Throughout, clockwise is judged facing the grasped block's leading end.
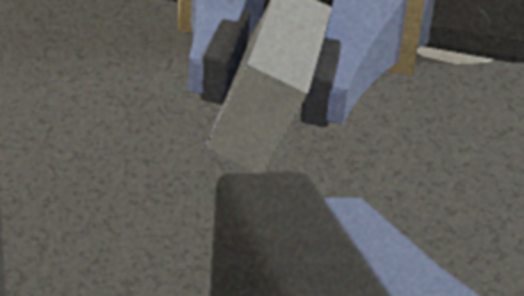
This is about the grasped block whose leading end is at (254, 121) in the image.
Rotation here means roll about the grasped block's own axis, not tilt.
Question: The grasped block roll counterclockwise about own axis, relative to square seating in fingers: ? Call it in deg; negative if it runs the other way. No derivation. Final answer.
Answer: -18

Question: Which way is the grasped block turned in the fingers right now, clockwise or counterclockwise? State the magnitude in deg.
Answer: clockwise, 18 deg
